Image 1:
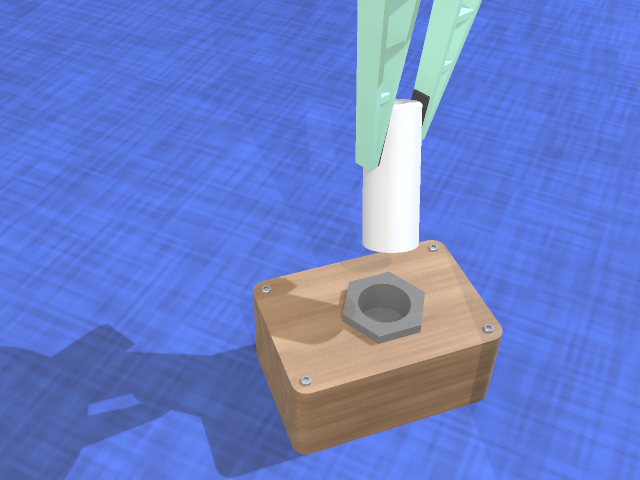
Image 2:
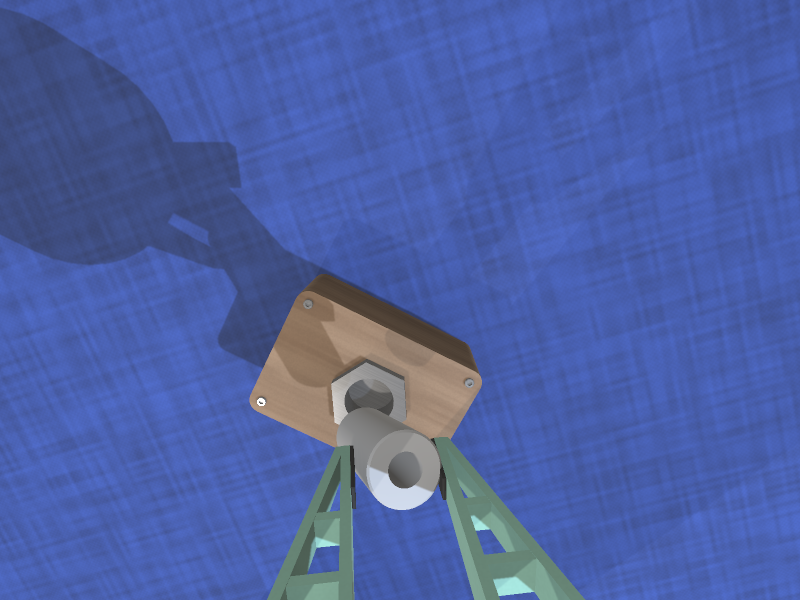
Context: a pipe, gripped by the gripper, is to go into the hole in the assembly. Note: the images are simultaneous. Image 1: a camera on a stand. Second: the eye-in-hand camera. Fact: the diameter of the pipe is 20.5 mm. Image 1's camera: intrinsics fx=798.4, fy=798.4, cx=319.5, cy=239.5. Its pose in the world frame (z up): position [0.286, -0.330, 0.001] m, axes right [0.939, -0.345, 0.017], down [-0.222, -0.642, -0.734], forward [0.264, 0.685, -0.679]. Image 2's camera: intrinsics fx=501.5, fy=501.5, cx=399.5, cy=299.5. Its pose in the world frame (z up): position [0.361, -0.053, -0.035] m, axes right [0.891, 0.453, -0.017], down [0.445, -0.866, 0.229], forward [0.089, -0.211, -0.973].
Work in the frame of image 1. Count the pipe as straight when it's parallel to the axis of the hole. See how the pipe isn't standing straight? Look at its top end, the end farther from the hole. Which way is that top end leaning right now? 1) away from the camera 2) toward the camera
1
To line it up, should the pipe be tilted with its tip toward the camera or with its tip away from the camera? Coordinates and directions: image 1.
Tilt it 24° with its tip away from the camera.
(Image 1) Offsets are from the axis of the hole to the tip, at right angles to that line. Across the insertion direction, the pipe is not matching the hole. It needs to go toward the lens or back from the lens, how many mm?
Toward the lens, 1 mm.
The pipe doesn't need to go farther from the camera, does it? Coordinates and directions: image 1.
No, it doesn't.
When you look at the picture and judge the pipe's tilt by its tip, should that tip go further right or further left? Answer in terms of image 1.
The tip should go further left.
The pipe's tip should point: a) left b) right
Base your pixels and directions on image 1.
a
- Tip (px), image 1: (390, 243)
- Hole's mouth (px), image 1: (384, 302)
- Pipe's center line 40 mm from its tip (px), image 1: (392, 135)
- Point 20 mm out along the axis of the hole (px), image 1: (388, 266)
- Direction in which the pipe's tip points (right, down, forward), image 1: [0.01, 0.95, 0.31]
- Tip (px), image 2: (364, 436)
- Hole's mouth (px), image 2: (369, 401)
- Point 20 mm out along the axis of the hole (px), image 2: (365, 424)
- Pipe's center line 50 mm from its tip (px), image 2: (403, 468)
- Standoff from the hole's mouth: 31 mm
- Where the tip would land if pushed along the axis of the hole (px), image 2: (371, 400)
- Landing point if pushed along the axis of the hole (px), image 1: (384, 300)
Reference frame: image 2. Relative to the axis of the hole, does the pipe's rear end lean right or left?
Right
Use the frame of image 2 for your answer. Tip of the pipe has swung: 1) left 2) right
1
